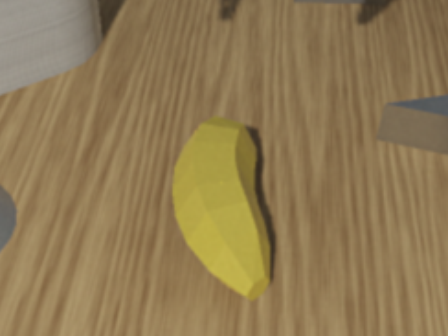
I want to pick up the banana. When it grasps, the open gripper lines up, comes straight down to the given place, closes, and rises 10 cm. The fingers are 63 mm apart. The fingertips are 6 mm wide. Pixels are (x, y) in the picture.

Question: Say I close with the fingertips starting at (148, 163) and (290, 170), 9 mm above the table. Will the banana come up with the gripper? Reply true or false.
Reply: true
